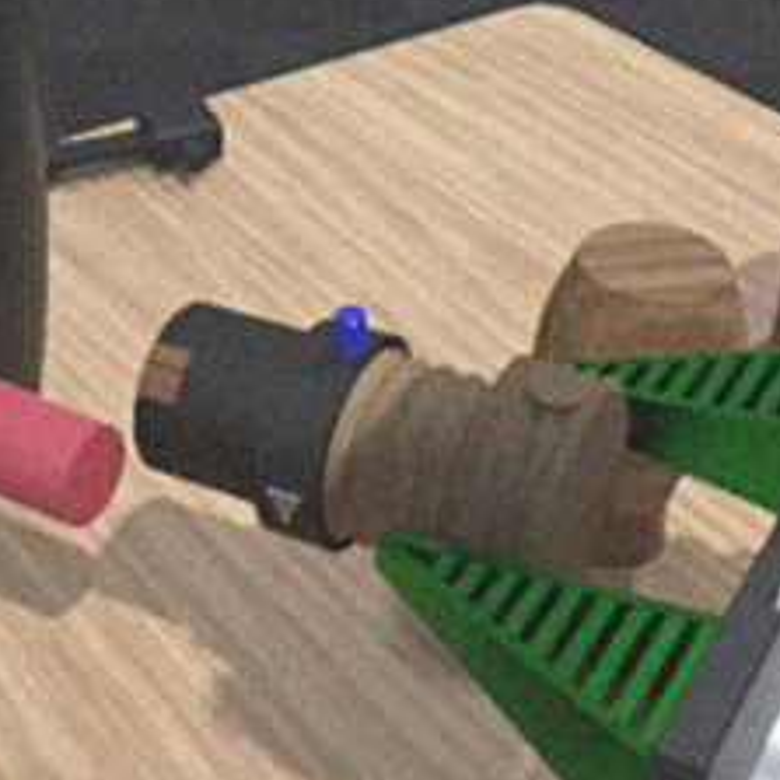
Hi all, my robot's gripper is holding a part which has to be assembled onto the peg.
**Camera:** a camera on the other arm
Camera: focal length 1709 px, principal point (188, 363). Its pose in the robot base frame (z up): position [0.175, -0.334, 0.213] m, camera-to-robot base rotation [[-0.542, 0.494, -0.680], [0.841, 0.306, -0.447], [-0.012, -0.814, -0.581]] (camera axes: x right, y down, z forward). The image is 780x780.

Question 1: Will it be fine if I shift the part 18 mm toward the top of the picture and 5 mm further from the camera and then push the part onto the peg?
Not yet. That move goes the wrong way. Tilt the part's tail end 3° toward the bottom of the picture, pivoting on its leading end. Move the part 18 mm toward the bottom of the picture and 5 mm further from the camera. Then guide it straight on.

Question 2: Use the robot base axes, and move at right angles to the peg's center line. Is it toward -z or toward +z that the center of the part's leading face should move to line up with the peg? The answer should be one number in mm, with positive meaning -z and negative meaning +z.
16

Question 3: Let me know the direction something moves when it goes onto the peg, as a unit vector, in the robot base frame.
[0.00, -1.00, 0.00]

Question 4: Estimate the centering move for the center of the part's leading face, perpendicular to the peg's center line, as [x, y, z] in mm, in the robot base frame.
[8.7, 0.0, -15.9]
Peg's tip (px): (94, 477)
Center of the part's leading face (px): (178, 385)
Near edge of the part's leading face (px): (141, 367)
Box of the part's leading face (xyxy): [131, 300, 222, 470]
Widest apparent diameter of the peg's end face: 110 px
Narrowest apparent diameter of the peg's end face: 52 px
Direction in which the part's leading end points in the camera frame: [-0.86, -0.26, 0.44]
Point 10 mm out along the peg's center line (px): (148, 499)
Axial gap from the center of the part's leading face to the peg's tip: 10 mm
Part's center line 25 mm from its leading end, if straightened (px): (325, 440)
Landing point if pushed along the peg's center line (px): (122, 364)
